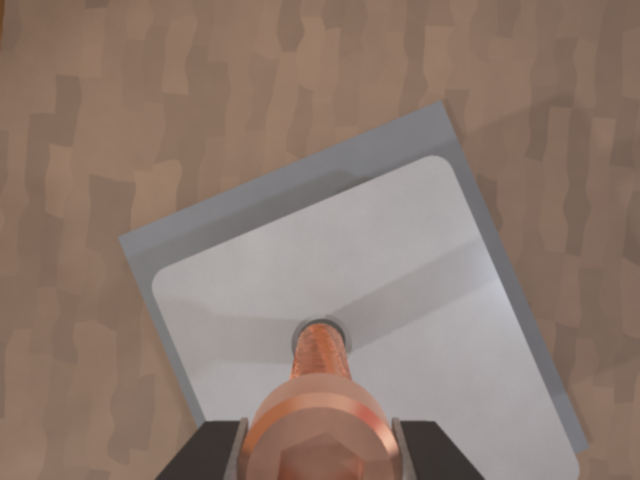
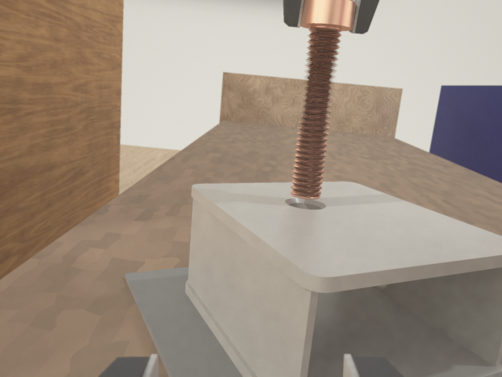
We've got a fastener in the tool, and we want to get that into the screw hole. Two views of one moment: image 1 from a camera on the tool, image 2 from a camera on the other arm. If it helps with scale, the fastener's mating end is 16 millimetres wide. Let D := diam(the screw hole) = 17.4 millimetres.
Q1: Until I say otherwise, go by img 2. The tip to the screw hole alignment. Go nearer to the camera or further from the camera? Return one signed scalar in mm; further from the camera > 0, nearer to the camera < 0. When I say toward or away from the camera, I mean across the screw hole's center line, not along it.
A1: -0.2

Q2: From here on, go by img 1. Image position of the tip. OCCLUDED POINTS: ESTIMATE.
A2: x=320, y=345

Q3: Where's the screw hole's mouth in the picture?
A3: x=321, y=344

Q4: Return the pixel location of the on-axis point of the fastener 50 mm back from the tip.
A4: x=320, y=389

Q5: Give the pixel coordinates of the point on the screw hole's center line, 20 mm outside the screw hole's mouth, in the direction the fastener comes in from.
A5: x=321, y=357

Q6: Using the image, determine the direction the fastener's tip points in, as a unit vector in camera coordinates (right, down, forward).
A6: [0.00, 0.01, 1.00]

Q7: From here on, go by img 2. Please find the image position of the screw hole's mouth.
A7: x=305, y=203

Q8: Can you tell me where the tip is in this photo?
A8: x=305, y=195

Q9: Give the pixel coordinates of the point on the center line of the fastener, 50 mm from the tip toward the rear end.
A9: x=317, y=96

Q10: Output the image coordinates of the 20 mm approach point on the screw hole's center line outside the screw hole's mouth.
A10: x=310, y=165

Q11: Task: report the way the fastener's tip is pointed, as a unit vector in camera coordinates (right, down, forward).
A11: [-0.09, 0.97, 0.23]

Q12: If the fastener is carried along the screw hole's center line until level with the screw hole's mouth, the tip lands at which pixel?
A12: x=304, y=203

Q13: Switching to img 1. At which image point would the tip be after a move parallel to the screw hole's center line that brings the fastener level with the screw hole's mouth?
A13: x=320, y=343

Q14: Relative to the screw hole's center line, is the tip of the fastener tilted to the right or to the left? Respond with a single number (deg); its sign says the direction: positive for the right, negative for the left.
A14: 0
